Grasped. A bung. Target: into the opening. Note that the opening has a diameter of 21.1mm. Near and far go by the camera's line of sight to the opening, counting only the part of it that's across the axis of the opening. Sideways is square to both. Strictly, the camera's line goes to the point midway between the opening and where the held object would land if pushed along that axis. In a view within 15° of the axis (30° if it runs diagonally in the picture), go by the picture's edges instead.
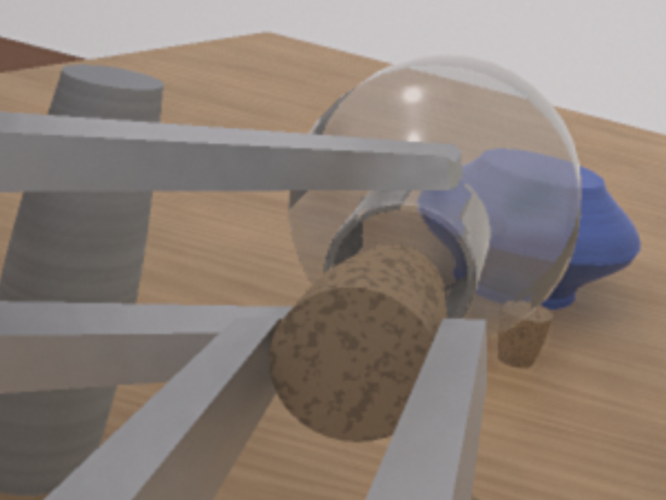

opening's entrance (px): (400, 276)
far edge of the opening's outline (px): (370, 333)
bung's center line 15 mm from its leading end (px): (368, 339)
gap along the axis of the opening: 6.6 mm
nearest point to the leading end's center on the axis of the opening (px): (392, 290)
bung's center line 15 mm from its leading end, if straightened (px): (372, 330)
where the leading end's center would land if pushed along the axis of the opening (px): (400, 277)

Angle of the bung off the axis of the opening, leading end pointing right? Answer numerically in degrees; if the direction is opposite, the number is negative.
0

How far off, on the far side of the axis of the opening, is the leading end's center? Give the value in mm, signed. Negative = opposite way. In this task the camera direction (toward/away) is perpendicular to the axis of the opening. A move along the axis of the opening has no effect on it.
0.2

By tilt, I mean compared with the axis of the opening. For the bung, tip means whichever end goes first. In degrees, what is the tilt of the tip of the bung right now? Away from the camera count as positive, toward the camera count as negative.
-5°

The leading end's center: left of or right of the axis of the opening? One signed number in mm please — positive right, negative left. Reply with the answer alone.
0.1
